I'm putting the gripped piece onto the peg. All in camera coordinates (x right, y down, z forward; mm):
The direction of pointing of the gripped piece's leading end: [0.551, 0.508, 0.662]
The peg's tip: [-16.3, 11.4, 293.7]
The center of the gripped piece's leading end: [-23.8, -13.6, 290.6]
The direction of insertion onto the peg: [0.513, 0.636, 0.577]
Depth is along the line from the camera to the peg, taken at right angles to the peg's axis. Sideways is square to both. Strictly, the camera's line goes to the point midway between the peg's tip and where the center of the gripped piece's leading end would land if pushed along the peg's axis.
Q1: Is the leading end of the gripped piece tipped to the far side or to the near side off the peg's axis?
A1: Far side

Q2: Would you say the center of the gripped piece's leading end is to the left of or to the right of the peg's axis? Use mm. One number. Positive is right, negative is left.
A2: 10.5

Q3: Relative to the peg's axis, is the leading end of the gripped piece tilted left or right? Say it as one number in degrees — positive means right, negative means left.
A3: 7

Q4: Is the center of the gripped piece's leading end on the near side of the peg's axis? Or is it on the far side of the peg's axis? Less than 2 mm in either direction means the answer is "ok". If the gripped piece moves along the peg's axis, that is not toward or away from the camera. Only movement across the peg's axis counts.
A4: Far side
